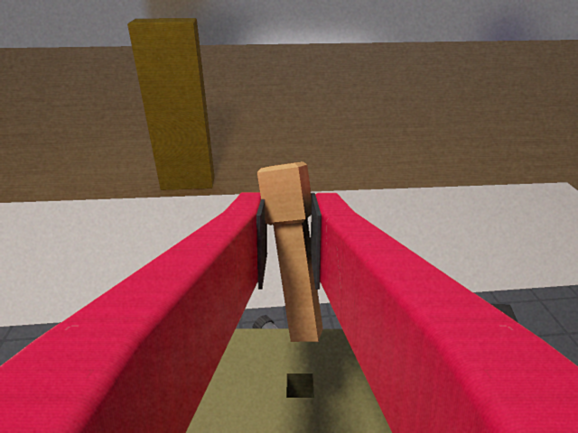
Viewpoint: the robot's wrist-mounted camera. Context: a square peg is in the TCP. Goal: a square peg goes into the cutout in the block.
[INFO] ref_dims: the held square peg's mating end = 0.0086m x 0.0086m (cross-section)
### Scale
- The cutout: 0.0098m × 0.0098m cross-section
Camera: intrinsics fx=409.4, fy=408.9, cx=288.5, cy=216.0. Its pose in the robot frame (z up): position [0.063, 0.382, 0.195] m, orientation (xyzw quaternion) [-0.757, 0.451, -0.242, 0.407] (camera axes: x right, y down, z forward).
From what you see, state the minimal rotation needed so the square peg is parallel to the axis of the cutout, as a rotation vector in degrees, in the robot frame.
[19, -18, 0]
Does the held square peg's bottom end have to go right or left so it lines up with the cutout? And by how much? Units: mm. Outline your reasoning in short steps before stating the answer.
Lower end at (307, 335), cutout at (300, 385)
Gap along the axis ≈ 31.9 mm
Pushed straight in, it lands at (304, 395)
Its miss has a component of 5.3 px right
Scale that way ≈ 2.79 px/mm
Offset = 5.3 / 2.79 = 1.9 mm
Answer: 1.9 mm left
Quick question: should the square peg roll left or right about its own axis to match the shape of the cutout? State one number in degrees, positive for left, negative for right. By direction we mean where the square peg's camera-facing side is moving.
-13
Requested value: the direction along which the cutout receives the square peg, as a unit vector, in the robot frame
[0.00, 0.00, -1.00]
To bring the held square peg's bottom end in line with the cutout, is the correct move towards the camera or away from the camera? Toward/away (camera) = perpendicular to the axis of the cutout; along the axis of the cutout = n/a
away
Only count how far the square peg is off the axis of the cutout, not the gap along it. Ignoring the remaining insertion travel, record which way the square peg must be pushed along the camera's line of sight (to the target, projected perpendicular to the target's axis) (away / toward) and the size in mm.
Away, 4.0 mm
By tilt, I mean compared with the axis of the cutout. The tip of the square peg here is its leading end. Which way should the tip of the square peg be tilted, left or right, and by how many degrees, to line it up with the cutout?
Left, 9 degrees
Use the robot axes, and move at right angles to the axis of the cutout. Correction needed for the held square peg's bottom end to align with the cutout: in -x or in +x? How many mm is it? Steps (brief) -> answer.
Move right ≈ -1.9 mm, along [0.43, -0.90, 0.00]
Move away from the camera ≈ 4.0 mm, along [0.90, 0.43, 0.00]
x: -1.9 × 0.43 + 4.0 × 0.9 = 2.8 mm
Answer: 2.8 mm +x
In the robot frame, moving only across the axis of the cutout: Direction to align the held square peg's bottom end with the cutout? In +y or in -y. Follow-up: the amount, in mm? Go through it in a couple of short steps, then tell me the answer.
Move right ≈ -1.9 mm, along [0.43, -0.90, 0.00]
Move away from the camera ≈ 4.0 mm, along [0.90, 0.43, 0.00]
y: -1.9 × -0.9 + 4.0 × 0.43 = 3.4 mm
Answer: 3.4 mm +y
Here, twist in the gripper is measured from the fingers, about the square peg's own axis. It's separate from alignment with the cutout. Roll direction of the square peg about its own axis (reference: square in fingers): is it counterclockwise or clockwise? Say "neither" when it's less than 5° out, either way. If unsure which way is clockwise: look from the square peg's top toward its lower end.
clockwise
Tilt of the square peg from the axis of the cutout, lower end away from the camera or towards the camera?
towards
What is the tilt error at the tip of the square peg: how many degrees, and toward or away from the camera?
25° toward the camera
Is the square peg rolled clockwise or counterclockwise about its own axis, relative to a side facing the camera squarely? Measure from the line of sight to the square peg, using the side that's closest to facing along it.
clockwise
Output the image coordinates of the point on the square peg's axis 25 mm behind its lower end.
(296, 257)
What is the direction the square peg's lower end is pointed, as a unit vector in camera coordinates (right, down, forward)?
[0.14, 0.98, 0.15]
